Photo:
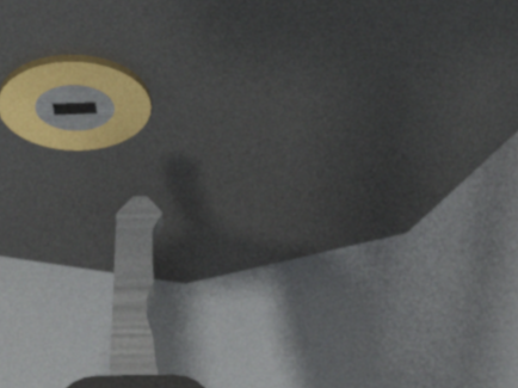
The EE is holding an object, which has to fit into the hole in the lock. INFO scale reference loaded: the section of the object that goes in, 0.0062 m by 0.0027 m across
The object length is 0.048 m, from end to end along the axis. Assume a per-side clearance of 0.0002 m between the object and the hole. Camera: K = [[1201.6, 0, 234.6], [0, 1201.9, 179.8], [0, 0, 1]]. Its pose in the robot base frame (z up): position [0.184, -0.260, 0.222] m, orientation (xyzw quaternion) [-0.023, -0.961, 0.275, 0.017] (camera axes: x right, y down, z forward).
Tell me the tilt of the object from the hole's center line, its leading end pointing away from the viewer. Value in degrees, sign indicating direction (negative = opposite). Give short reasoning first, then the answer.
If it were straight, the object would be seen about 59° from end-on
It's seen about 49° from end-on
Its tail end leans 59 - 49 = 10° toward the viewer, so its leading end points away from the viewer
Final answer: +10
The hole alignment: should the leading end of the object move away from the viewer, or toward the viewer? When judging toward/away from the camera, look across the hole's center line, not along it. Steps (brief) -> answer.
Leading end at [140, 202], hole at [74, 108]
Gap along the axis ≈ 23.2 mm
Pushed straight in, it lands at [138, 68]
Its miss has a component of 40.6 px toward the viewer
Scale that way ≈ 3.93 px/mm
Offset = 40.6 / 3.93 = 10.3 mm
Final answer: Away
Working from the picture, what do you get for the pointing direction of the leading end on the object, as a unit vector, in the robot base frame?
[-0.02, -0.98, -0.18]
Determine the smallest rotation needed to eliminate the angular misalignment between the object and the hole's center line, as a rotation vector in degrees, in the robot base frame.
[-11, 0, 1]
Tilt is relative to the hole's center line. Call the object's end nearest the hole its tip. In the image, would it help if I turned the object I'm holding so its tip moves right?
No
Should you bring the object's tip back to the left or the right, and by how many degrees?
The left, 2°
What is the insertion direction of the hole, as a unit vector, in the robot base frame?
[0.00, -1.00, 0.00]
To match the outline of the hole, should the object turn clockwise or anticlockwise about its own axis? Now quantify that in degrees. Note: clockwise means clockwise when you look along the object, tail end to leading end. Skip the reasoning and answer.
Anticlockwise, 1°
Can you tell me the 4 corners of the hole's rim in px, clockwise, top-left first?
[52, 103], [95, 101], [97, 113], [54, 115]
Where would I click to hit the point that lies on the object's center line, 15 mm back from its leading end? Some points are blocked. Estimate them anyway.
[138, 289]
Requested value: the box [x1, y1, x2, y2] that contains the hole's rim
[52, 101, 97, 115]
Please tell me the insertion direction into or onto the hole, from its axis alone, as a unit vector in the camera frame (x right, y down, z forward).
[-0.05, -0.85, 0.53]
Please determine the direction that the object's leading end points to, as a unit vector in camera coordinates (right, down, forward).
[-0.03, -0.74, 0.67]
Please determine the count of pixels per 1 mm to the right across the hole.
6.5
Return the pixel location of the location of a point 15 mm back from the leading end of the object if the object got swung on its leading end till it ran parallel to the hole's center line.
[141, 300]
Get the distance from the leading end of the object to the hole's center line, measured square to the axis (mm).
14.1 mm
